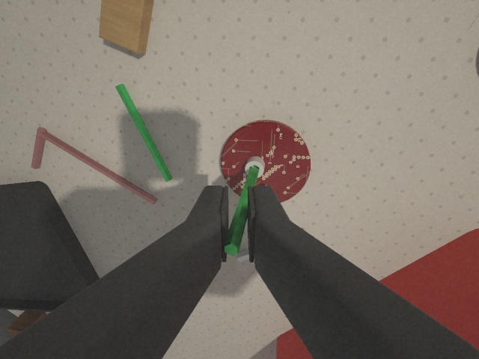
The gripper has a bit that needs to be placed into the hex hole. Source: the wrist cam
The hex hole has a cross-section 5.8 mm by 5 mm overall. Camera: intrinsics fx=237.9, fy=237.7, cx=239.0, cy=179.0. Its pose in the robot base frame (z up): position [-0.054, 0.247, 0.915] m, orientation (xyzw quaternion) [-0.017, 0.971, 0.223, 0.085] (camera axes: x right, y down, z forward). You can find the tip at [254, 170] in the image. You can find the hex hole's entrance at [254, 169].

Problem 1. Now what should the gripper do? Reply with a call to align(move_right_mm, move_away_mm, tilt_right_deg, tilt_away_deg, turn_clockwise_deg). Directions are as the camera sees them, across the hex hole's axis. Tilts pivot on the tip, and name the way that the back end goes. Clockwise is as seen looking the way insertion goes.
align(-0.1, 0.1, 0, 0, 0)
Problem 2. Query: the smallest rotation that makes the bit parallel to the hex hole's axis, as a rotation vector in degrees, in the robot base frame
[0, 0, 0]
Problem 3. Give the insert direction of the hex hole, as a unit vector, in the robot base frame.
[0.00, 0.00, -1.00]
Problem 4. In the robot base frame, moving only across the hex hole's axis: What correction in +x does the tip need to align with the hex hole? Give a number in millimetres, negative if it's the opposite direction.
+0.2
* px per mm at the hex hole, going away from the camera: 1.8
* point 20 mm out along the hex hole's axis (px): [248, 187]
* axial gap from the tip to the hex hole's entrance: 1.4 mm
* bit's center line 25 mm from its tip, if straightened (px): [247, 194]
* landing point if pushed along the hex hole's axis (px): [254, 169]
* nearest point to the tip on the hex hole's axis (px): [253, 170]
